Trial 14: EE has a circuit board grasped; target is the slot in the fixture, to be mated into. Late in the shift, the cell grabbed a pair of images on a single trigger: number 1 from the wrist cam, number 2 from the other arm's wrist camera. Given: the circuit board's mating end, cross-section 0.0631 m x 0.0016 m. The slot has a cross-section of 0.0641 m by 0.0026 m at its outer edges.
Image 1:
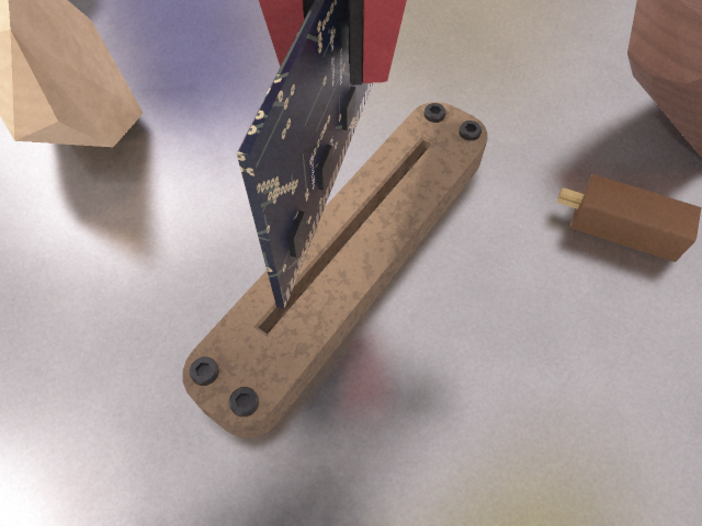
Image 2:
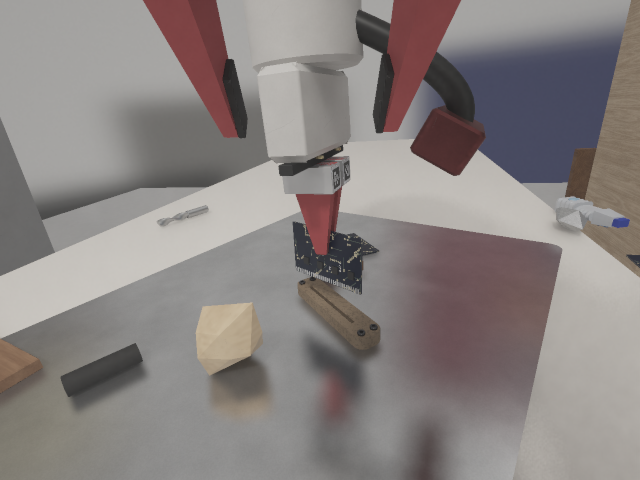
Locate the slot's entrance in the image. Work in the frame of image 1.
(353, 225)
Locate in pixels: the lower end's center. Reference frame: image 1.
(335, 169)
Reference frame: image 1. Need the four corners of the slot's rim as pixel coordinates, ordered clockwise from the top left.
(423, 138), (431, 143), (267, 332), (258, 325)
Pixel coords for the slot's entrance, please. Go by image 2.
(329, 302)
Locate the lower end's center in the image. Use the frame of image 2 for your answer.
(326, 281)
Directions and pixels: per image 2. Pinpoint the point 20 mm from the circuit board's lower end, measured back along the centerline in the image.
(325, 257)
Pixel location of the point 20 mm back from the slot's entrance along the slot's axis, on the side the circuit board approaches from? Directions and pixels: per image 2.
(328, 279)
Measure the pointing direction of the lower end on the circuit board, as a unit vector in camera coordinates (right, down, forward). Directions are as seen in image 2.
[0.04, 0.93, 0.37]
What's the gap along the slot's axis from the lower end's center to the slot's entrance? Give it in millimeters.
20.5 mm
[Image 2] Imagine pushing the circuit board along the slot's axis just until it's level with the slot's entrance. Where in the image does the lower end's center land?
(328, 304)
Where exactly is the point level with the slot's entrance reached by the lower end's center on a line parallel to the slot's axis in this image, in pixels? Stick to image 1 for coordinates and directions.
(338, 226)
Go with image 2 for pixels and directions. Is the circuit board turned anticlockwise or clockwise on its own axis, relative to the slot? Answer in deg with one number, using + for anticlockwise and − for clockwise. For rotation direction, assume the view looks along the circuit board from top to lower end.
19.2
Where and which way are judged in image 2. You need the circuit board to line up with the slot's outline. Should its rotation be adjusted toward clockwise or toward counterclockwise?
It should be adjusted toward clockwise.
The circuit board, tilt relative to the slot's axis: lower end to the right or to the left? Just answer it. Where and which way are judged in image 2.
Left
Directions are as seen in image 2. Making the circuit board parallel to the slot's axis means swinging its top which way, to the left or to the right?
Left
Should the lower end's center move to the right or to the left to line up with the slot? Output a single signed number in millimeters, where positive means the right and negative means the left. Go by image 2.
1.3
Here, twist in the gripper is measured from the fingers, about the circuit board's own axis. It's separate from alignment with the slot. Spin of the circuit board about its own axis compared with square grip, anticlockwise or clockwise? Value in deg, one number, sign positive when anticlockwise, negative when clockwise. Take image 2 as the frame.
-19.3
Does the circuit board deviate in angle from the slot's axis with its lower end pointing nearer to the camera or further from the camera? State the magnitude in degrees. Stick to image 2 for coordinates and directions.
Further, 0.1 deg
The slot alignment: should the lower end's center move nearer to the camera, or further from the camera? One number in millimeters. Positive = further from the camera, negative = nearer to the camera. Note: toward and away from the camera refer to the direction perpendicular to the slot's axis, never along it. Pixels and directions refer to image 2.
3.2
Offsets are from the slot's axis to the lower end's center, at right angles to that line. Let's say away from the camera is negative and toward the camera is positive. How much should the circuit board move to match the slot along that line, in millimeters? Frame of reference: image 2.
-3.2 mm
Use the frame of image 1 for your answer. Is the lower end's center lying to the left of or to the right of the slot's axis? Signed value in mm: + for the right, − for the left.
-3.4
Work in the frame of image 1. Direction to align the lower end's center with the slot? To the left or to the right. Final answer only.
Right
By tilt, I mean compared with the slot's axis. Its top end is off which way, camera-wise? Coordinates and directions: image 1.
Toward the camera.
